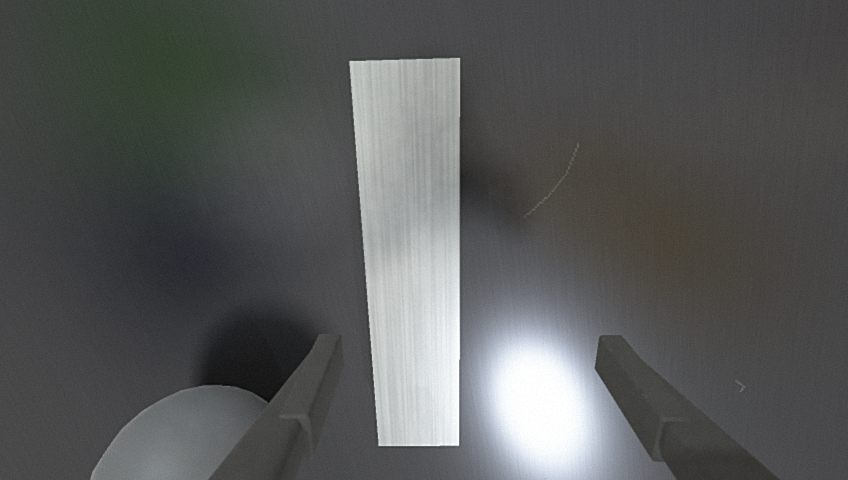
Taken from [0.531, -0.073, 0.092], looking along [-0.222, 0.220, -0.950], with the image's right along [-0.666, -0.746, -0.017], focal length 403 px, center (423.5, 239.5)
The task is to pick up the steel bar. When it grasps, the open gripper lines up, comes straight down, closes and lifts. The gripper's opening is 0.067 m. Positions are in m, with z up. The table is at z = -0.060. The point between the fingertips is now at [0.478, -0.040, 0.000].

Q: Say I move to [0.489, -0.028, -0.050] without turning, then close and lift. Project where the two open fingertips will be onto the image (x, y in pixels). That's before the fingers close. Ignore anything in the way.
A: [327, 275] and [502, 275]

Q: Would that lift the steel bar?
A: Yes
